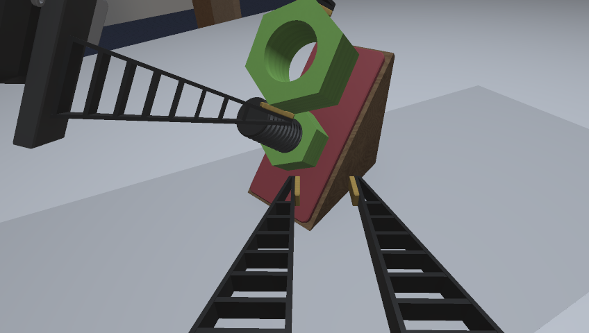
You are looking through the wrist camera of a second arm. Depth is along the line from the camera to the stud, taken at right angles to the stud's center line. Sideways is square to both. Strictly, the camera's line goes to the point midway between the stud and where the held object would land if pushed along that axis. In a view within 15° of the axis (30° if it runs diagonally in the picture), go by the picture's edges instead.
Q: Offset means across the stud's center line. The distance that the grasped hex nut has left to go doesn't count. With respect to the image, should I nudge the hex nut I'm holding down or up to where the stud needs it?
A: down

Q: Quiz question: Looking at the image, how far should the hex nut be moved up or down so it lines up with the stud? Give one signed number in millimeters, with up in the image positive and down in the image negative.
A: -36 mm

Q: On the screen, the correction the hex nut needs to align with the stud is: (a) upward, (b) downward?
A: (b) downward

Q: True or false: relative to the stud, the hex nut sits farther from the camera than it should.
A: False

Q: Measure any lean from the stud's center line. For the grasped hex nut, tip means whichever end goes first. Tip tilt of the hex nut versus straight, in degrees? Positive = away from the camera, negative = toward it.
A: +5°

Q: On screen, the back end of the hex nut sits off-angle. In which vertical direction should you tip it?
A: Up

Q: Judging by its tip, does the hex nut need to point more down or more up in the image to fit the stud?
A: down
